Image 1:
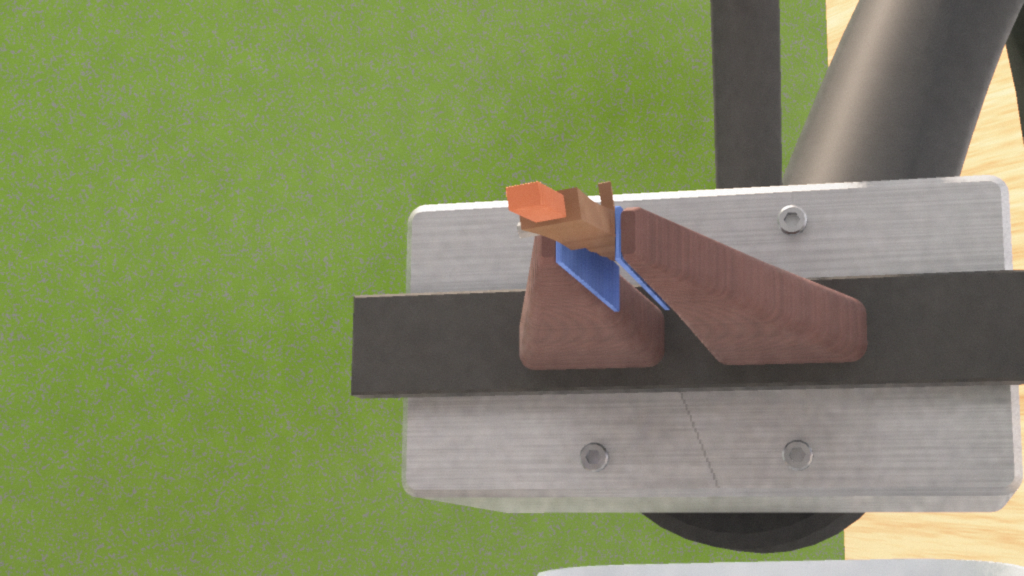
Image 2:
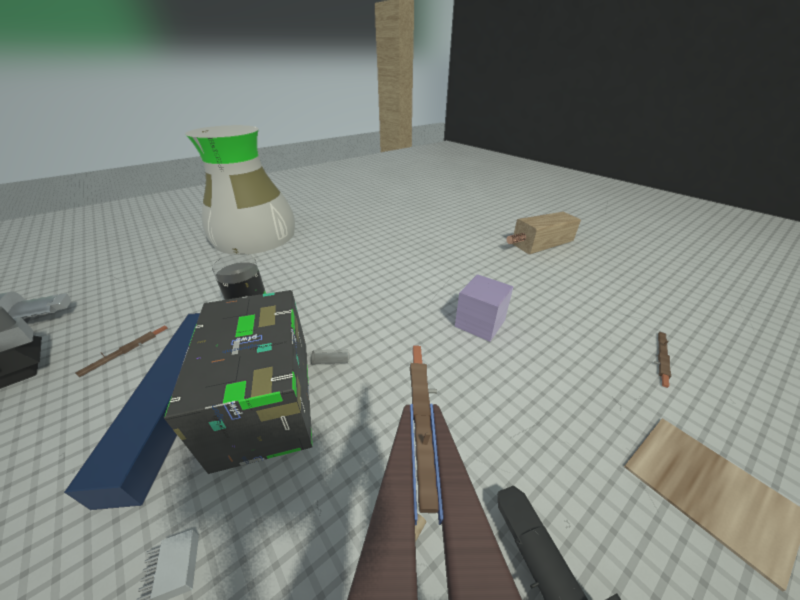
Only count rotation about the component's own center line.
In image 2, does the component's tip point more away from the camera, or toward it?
away
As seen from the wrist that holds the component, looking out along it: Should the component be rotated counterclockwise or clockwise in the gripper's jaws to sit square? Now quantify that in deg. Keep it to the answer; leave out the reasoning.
counterclockwise, 7°
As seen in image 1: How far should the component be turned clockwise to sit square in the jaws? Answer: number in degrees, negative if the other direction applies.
7
